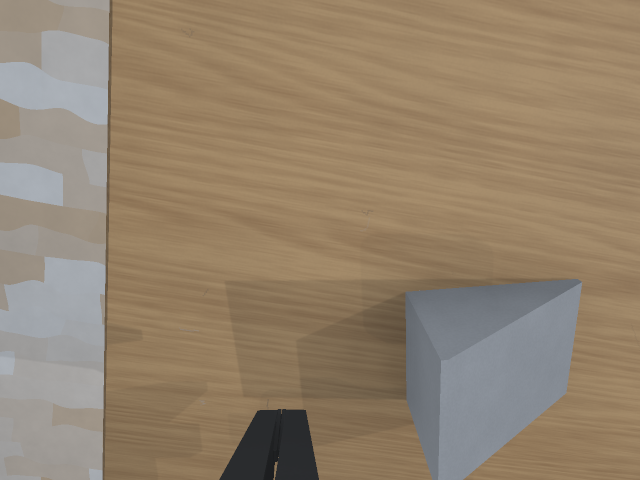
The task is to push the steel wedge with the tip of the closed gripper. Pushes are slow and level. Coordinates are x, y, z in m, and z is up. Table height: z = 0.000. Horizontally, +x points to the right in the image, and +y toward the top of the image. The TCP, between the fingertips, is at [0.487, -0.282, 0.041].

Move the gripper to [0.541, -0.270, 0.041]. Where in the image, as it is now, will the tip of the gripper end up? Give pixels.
[458, 381]

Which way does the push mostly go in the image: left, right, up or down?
right

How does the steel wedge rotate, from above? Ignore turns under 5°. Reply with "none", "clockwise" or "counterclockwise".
clockwise

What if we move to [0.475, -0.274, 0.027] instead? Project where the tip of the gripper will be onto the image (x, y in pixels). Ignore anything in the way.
[248, 367]

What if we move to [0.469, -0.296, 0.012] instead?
[242, 390]

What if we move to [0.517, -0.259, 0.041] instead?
[380, 349]

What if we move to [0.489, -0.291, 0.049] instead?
[285, 459]
